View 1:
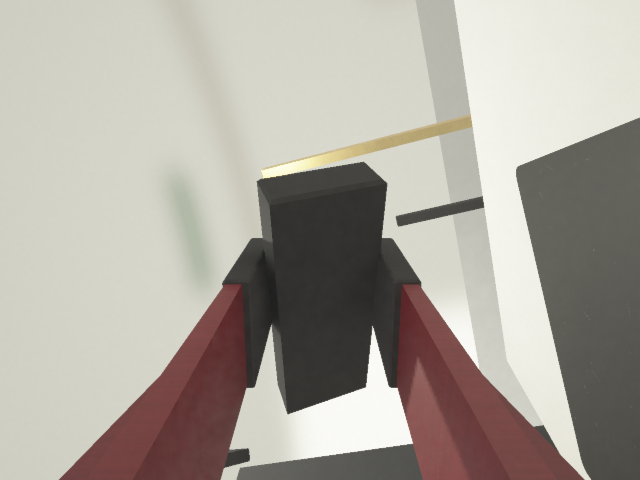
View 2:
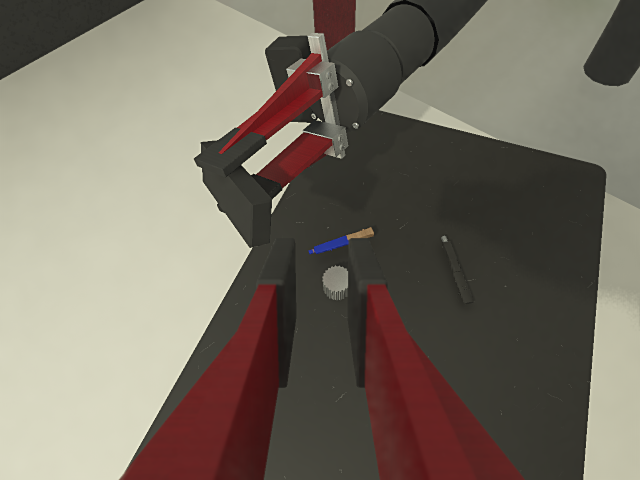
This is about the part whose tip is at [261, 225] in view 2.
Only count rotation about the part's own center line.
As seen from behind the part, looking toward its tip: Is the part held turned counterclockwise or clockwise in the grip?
Counterclockwise
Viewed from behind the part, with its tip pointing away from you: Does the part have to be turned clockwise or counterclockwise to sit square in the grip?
Clockwise
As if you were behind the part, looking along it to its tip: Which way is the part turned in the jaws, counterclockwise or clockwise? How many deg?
21° counterclockwise
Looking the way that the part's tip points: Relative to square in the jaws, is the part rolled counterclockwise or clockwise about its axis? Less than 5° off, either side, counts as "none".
Counterclockwise
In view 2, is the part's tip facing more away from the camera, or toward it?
Toward
